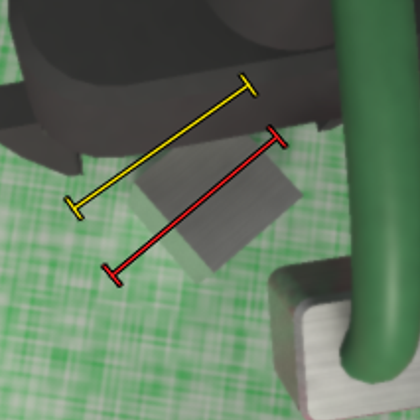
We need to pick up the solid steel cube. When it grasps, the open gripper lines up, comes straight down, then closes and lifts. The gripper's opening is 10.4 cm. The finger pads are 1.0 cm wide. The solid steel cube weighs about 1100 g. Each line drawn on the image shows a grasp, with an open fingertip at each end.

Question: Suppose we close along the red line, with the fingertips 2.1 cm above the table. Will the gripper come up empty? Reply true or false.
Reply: false
